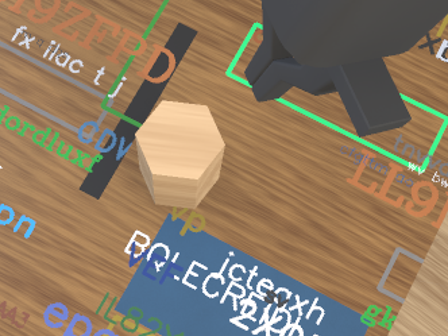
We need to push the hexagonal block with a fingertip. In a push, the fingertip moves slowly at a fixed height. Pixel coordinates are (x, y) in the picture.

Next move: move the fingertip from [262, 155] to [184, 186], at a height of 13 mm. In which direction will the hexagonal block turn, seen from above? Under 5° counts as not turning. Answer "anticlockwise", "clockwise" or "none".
clockwise
